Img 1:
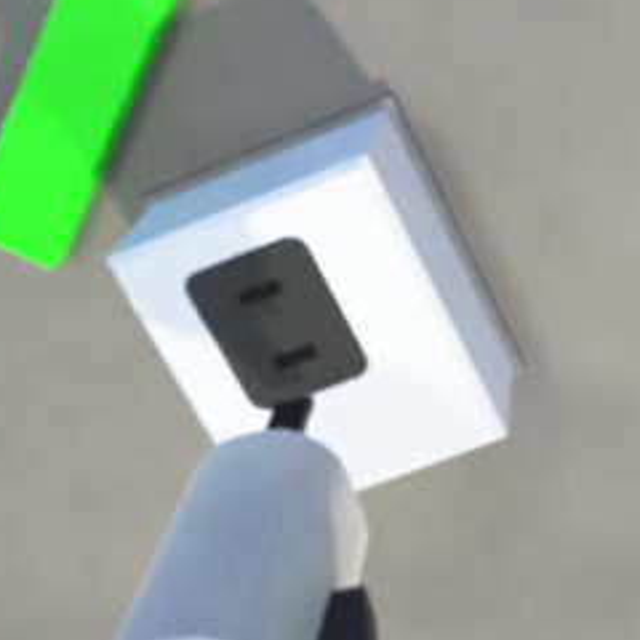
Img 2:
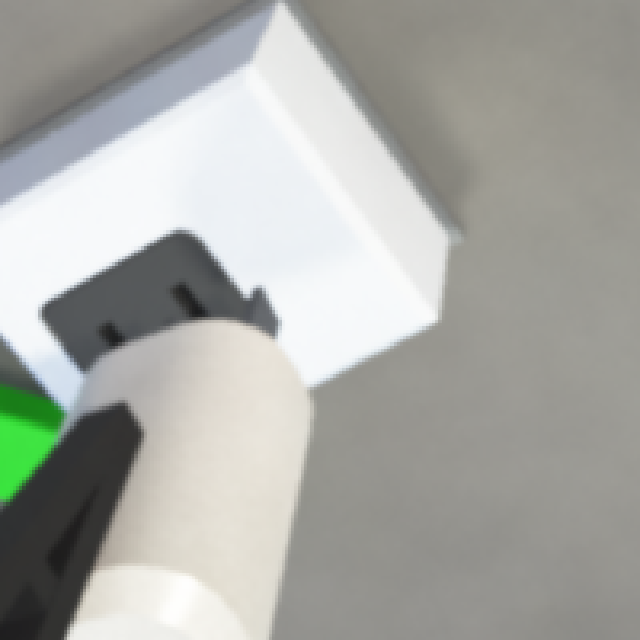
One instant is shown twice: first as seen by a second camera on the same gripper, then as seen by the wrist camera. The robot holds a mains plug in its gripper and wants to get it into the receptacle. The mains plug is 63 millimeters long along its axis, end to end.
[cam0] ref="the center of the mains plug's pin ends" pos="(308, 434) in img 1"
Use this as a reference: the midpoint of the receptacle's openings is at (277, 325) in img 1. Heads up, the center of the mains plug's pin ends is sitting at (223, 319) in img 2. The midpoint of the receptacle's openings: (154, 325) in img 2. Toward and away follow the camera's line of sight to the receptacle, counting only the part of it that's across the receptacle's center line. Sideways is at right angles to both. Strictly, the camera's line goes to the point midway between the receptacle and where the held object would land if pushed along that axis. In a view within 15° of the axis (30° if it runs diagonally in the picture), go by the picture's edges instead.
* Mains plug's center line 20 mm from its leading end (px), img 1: (280, 513)
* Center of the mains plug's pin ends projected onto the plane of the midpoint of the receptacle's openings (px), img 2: (240, 275)
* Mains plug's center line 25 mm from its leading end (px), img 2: (185, 438)
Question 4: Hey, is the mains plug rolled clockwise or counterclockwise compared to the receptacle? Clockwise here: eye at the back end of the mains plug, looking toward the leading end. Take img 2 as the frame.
Clockwise
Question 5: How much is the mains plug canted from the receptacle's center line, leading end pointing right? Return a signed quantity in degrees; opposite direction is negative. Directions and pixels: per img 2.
-1
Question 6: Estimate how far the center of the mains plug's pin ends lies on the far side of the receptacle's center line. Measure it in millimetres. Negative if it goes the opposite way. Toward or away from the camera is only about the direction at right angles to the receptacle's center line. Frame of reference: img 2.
-12.5
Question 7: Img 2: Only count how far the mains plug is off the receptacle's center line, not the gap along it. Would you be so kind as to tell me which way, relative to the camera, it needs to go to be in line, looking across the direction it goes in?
Away from the camera
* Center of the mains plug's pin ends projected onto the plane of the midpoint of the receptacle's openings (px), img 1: (320, 399)
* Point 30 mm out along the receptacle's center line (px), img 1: (231, 424)
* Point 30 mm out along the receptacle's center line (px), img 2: (93, 462)
